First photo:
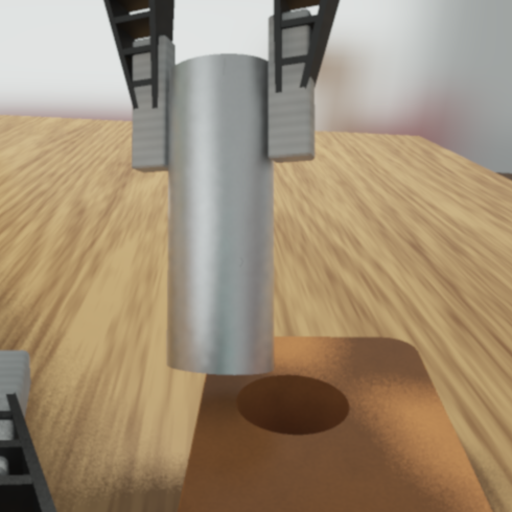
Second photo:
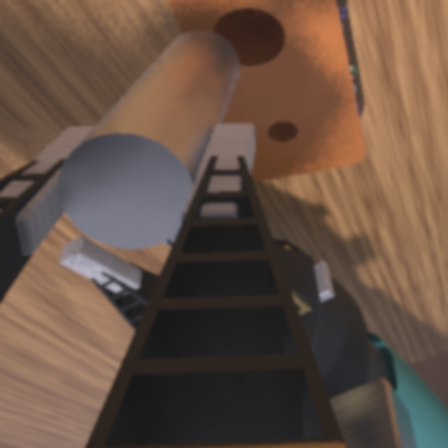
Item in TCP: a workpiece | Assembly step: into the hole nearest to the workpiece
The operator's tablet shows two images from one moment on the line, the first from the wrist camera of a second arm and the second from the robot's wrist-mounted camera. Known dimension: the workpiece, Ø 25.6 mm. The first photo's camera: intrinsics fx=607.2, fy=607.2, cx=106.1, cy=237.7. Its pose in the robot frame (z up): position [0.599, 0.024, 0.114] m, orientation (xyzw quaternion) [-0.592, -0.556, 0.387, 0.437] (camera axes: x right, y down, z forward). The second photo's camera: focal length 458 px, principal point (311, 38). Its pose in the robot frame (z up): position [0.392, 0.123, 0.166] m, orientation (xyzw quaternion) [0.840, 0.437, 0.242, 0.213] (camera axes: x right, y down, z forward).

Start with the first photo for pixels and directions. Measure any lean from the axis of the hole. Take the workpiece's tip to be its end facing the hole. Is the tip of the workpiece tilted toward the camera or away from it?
toward
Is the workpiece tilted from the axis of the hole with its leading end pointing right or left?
left
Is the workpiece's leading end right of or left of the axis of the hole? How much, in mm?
16.3 mm left
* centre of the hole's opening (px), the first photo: (291, 402)
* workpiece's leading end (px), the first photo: (219, 366)
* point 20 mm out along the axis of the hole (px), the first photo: (288, 326)
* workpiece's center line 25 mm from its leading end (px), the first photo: (219, 263)
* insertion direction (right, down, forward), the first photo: [0.12, 0.95, 0.28]
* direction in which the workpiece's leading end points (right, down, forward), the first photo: [-0.02, 1.00, -0.06]
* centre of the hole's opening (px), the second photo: (249, 38)
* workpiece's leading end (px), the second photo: (202, 65)
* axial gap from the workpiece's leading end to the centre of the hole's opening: 9.6 mm
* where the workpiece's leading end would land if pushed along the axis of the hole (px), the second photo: (205, 48)
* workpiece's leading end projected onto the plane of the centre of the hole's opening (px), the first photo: (222, 400)
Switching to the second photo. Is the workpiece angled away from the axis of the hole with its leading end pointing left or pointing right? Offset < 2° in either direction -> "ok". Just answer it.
right
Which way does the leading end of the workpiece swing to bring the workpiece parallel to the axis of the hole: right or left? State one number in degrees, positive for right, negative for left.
-6
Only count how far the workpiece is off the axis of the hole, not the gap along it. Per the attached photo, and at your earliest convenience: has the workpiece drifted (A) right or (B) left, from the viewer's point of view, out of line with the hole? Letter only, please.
B
